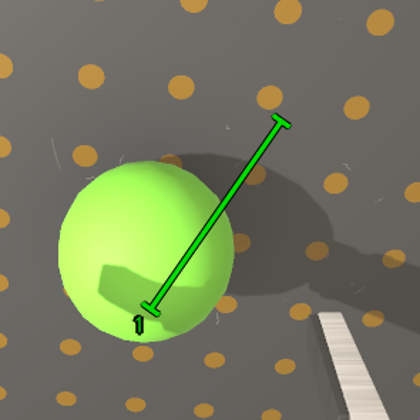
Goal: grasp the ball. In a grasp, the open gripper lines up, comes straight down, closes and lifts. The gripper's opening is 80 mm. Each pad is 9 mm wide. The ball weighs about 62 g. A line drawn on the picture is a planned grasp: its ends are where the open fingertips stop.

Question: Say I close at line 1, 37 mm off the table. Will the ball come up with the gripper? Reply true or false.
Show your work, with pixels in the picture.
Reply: Open fingertips: (150, 309) and (281, 121)
Way in: a finger hits the ball at (136, 340).
Answer: false
